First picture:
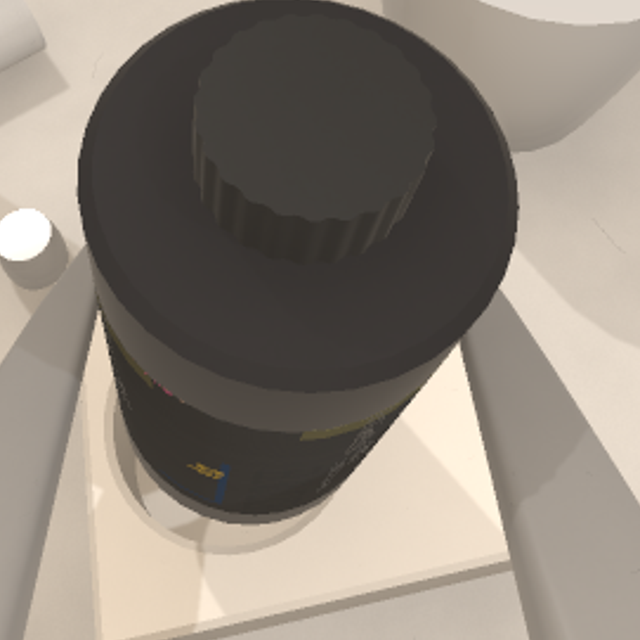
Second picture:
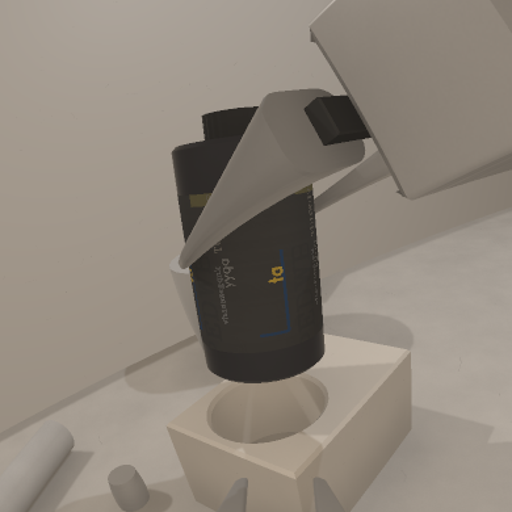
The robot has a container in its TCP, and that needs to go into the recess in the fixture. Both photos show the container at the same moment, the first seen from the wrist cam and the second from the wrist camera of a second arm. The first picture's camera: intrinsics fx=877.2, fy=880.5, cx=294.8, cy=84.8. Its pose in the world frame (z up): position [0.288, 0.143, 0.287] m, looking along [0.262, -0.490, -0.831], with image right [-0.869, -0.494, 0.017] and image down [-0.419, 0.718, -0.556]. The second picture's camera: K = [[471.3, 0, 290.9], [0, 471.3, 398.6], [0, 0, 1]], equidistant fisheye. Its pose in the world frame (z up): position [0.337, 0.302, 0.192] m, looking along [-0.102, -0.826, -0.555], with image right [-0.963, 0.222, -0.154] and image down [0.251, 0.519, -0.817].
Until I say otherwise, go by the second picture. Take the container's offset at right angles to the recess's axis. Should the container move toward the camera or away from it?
toward
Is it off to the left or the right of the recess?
right
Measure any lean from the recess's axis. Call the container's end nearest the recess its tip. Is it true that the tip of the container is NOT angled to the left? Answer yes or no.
no
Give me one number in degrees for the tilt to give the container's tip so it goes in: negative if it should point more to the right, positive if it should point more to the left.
-4.1°
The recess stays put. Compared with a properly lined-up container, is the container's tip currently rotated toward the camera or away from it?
The tip is rotated 3.3° toward the camera.
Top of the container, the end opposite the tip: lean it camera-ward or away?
Camera-ward
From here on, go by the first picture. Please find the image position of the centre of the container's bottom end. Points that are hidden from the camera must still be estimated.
(250,384)
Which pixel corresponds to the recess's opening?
(231,411)
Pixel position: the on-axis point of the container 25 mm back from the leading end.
(259,350)
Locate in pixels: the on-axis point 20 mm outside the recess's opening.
(227,390)
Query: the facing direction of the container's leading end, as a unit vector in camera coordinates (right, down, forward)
[-0.11, 0.56, 0.82]
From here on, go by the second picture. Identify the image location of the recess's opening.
(266,403)
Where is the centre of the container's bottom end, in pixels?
(265,356)
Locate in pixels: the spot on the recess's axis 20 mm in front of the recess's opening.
(259,370)
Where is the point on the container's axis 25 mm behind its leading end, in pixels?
(259,308)
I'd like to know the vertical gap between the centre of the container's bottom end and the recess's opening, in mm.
24.7 mm
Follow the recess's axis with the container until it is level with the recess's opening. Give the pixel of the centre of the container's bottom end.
(274,398)
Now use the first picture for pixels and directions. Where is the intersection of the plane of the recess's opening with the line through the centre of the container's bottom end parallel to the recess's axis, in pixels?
(253,411)
